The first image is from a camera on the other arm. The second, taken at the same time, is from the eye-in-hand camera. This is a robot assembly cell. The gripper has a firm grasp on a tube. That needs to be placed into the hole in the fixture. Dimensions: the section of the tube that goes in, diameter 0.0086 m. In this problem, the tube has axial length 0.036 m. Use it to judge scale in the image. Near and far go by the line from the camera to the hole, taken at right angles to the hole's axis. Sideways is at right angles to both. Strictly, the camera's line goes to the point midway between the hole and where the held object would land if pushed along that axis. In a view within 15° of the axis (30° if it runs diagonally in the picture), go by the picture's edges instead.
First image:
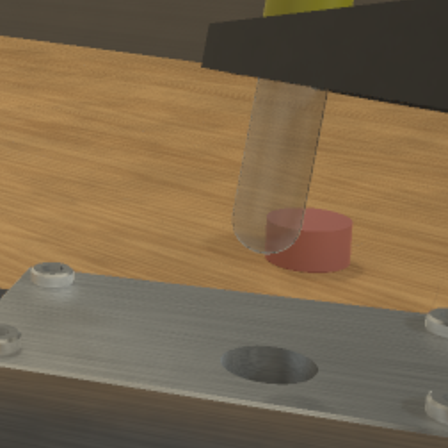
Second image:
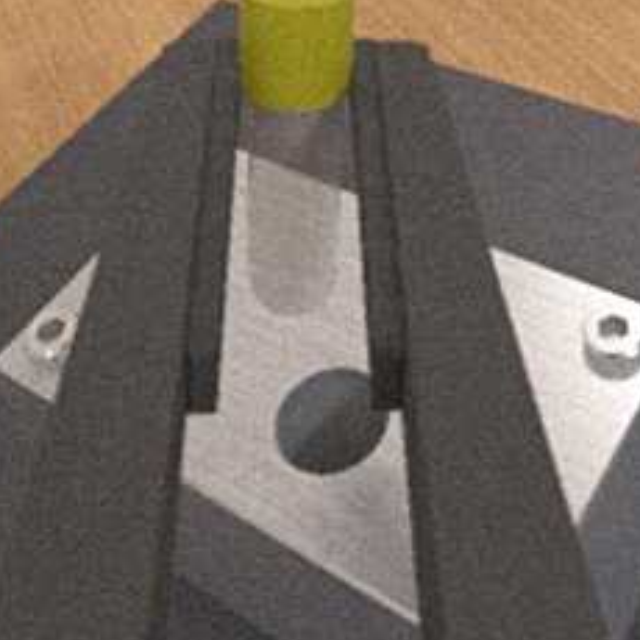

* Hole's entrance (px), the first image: (268, 364)
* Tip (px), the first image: (260, 252)
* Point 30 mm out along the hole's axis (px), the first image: (279, 139)
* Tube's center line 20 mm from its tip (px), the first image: (290, 99)
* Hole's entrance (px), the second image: (331, 419)
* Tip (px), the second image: (291, 303)
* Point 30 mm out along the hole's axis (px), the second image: (261, 202)
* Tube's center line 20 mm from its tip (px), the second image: (294, 128)
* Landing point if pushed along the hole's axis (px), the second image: (324, 403)
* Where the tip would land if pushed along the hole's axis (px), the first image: (255, 359)
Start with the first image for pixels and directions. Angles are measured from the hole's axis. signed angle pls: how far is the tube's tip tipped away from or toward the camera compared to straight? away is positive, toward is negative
-14°
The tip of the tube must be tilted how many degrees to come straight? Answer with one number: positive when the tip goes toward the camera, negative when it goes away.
-14°
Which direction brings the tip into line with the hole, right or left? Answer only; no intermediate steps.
Right
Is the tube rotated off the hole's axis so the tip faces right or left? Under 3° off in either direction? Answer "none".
Left
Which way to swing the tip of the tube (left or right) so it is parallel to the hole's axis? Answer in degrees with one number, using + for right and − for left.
8
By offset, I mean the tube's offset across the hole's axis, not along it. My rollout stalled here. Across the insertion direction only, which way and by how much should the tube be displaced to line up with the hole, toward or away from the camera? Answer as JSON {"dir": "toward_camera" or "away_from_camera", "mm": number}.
{"dir": "toward_camera", "mm": 1.3}
